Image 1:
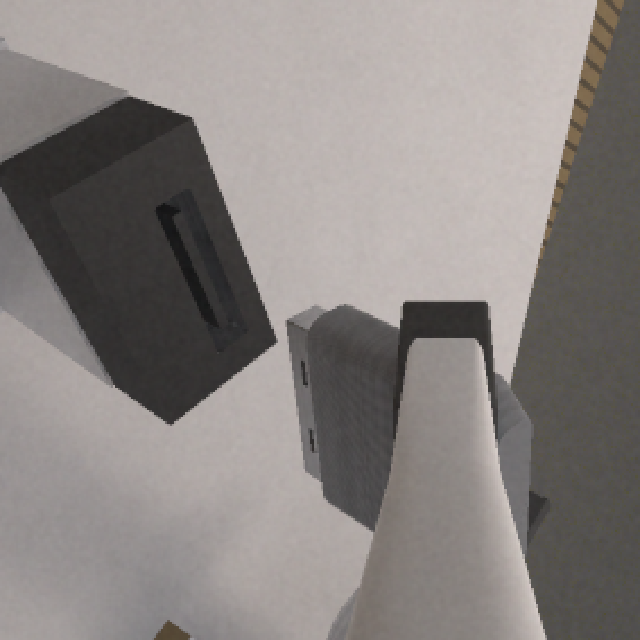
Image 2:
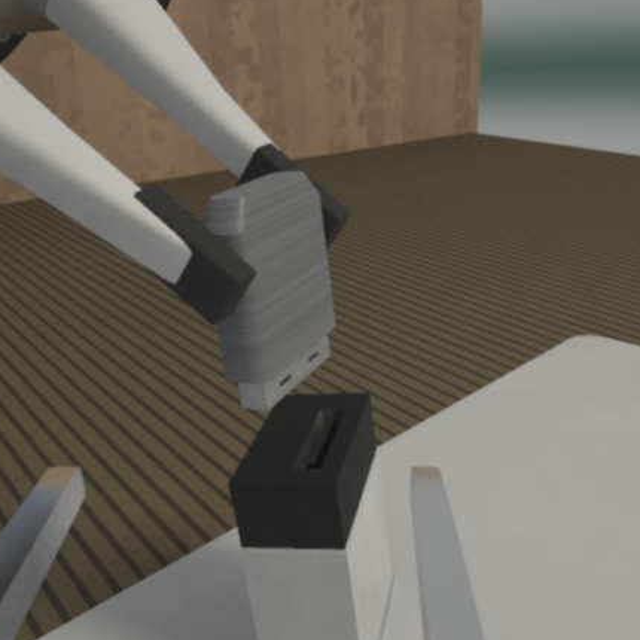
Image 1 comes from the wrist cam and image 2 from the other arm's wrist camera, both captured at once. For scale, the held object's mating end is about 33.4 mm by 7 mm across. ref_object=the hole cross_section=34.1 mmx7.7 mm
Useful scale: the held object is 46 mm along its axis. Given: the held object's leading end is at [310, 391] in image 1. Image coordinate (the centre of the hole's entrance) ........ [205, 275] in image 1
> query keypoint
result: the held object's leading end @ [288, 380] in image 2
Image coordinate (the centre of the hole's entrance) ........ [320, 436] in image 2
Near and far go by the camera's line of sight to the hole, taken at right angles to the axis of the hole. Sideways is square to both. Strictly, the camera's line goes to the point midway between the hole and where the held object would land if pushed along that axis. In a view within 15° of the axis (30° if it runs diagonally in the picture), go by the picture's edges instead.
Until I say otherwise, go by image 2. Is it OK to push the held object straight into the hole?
No. Roll the held object 13° counterclockwise, as seen from its tail end. Move the held object 6.0 mm right and 15.6 mm away from the camera. Then guide it straight in.
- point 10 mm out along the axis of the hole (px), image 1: [238, 292]
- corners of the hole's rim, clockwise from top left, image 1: [153, 208], [189, 186], [248, 331], [218, 353]
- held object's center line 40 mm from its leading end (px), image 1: [480, 488]
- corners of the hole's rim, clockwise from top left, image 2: [320, 409], [346, 408], [321, 468], [292, 468]
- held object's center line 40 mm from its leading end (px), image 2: [263, 212]
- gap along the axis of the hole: 24.2 mm
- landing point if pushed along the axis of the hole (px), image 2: [302, 467]
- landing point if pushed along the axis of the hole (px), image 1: [228, 344]

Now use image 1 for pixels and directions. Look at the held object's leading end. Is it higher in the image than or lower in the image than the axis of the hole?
lower

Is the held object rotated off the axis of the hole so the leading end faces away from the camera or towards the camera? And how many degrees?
away, 1°
